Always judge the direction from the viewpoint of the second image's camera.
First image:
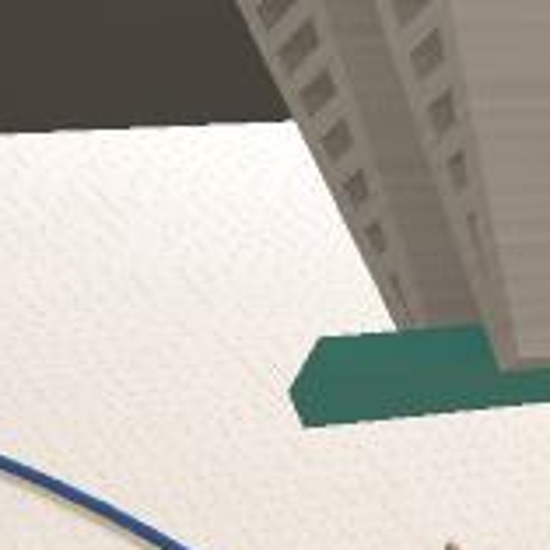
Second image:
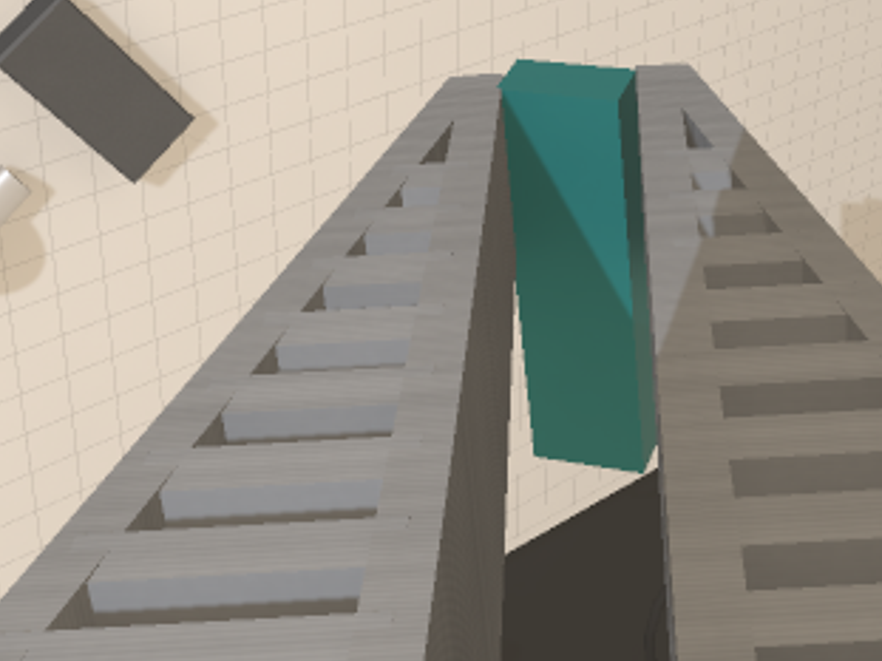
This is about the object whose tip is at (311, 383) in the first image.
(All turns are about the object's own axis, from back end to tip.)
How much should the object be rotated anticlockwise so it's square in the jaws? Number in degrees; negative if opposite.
18
